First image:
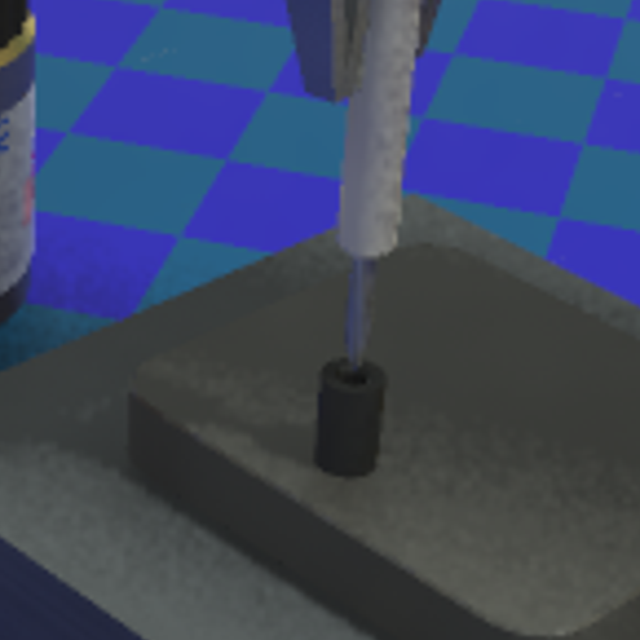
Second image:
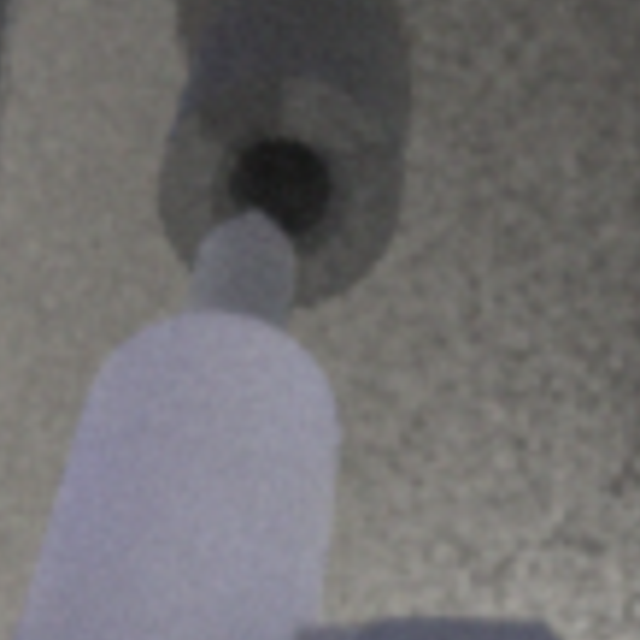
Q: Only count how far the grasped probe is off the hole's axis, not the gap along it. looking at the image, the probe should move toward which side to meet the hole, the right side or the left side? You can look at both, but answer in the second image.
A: the right side
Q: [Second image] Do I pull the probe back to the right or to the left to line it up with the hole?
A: right
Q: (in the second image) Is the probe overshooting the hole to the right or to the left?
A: left
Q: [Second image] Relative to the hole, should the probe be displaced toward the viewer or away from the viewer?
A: Toward the viewer
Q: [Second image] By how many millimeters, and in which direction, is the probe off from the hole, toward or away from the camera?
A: 0.7 mm away from the camera
